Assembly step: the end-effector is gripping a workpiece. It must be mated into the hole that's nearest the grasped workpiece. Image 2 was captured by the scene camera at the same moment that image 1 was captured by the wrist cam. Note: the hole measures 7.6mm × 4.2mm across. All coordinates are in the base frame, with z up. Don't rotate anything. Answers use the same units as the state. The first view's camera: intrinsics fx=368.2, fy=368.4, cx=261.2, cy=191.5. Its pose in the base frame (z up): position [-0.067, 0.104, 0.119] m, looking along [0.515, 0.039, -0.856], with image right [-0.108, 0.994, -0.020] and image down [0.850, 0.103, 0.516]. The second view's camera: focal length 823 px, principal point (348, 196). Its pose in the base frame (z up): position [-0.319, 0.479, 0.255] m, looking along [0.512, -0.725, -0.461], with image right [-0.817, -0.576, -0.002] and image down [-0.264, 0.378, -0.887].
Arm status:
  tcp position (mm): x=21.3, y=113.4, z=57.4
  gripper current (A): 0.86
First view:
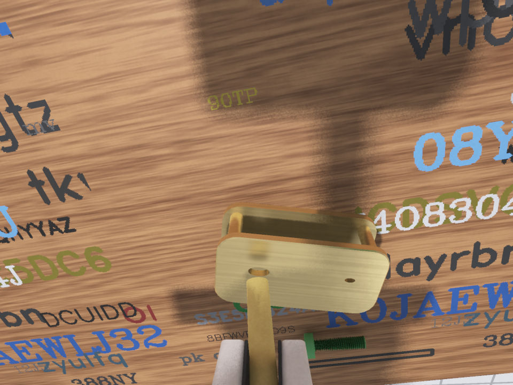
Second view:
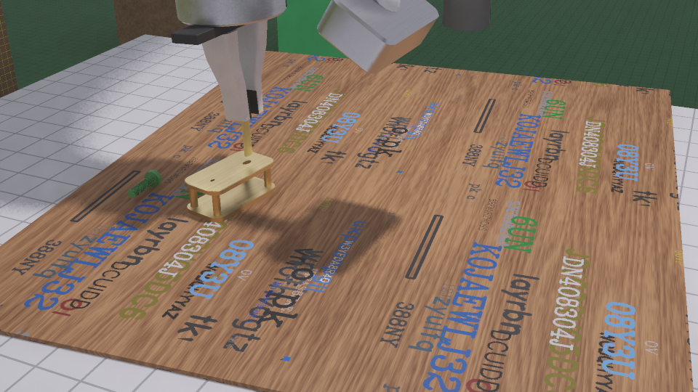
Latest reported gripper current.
0.86 A
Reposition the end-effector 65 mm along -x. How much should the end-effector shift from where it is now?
x=-65.0, y=0.0, z=0.0
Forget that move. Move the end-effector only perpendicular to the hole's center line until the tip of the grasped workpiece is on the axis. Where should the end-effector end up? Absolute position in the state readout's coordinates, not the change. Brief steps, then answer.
Now at x=21.3, y=113.4, z=57.4
Move by x=1.4, y=0.5, z=0.0
x: 21.3 + 1.4 = 22.7
y: 113.4 + 0.5 = 113.9
z: 57.4 + 0.0 = 57.4
So: x=22.7, y=113.9, z=57.4
